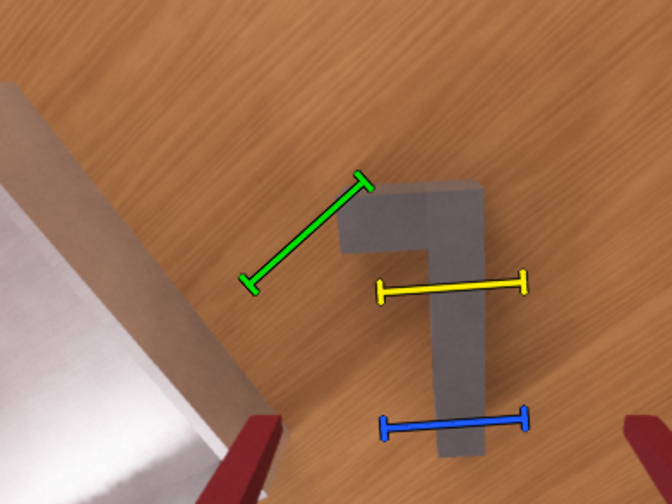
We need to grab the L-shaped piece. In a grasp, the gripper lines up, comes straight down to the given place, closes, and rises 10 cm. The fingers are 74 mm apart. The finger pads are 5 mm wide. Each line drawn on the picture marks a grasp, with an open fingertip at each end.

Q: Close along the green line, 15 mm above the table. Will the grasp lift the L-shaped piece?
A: No
